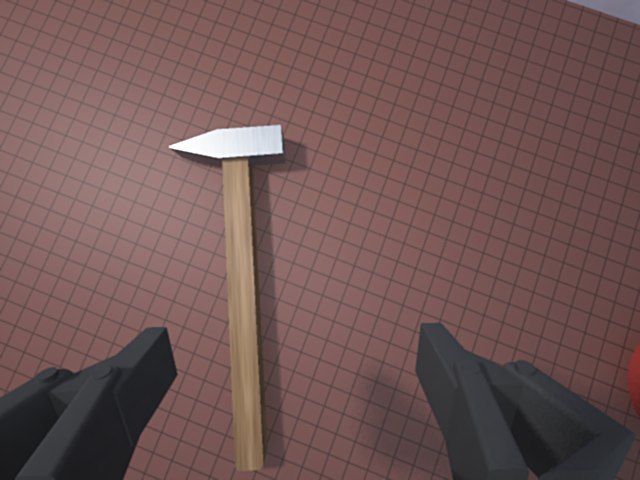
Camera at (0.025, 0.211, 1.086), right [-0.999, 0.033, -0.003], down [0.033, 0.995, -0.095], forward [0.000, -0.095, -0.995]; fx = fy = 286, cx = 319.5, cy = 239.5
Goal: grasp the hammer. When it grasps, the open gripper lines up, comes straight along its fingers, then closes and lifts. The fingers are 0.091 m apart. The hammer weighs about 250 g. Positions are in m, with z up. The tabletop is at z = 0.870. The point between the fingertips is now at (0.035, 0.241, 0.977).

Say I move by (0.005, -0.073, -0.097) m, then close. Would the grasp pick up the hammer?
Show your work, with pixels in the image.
Open fingertips: (235, 210) and (359, 208)
Their height above the table: 0.010 m
Way in: a finger hits the hammer at (225, 228).
Answer: No.

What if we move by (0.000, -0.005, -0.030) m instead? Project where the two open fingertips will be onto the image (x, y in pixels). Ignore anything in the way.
(205, 322) and (395, 319)

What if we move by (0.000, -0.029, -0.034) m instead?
(208, 272) and (390, 270)
